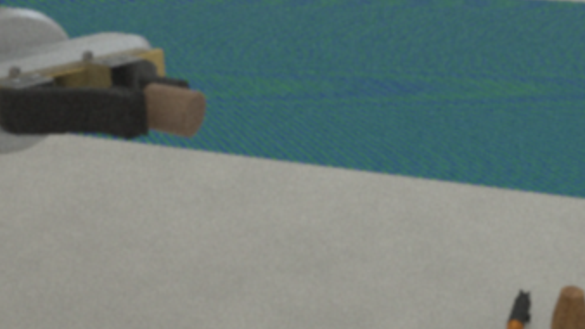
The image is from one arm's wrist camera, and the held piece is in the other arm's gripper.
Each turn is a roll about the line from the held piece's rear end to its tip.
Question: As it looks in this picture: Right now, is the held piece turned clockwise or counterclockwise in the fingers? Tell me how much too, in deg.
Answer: clockwise, 27°
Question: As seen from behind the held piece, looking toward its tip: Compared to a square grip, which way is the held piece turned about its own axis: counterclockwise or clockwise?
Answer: counterclockwise
